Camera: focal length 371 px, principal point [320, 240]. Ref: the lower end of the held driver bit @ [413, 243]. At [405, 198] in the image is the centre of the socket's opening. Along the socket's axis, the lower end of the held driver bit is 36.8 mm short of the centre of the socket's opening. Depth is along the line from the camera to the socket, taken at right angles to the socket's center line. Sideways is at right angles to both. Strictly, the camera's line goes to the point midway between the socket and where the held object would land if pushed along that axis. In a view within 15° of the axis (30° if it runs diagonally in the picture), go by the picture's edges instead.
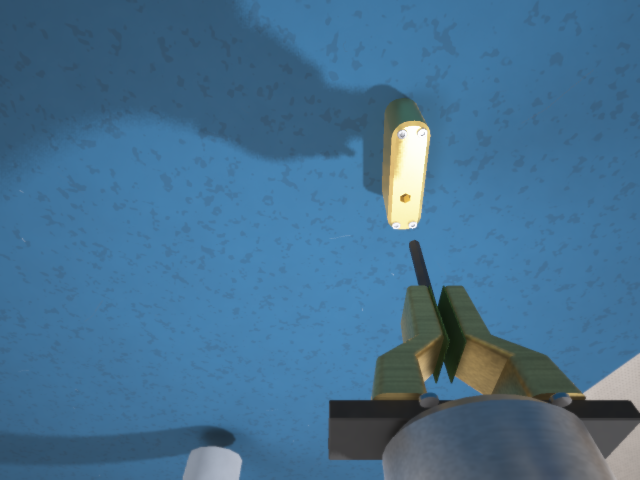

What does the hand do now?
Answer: Roll the held driver bit 4 degrees anticlockwise, as seen from its tail end. Move the held driver bit 2.0 mm to the right and 2.5 mm nearer to the camera. Then slide it straight in.

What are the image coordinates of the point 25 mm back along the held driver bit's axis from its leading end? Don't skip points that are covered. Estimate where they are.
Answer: [423, 279]

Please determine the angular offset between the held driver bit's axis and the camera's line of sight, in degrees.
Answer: 41 degrees

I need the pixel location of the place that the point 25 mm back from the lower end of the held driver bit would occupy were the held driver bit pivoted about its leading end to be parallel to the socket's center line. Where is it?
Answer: [423, 279]

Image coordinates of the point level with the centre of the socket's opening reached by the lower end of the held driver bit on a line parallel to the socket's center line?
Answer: [402, 202]
